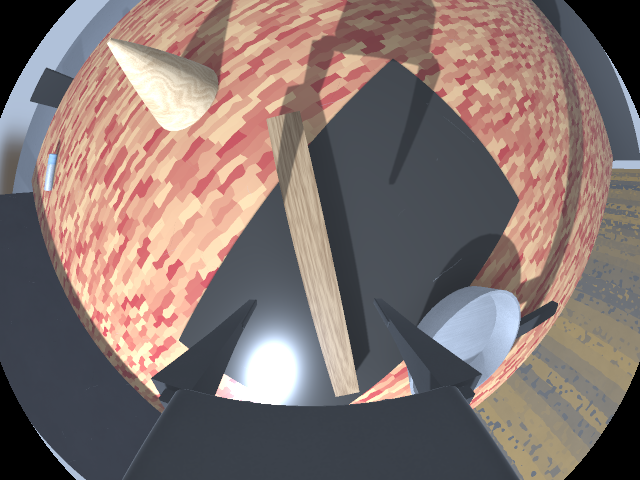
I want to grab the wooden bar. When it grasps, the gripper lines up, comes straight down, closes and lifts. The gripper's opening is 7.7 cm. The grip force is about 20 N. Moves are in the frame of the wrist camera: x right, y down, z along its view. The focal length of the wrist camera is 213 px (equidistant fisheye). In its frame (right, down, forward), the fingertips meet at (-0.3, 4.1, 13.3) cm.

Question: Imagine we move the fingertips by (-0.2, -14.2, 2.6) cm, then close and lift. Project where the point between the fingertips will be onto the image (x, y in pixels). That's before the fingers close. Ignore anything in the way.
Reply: (314, 119)

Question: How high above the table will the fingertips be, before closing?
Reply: 1.3 cm

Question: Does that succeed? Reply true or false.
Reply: false

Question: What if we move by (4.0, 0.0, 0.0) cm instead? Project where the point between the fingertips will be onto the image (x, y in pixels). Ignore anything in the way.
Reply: (375, 301)

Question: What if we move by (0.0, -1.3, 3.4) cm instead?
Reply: (316, 275)
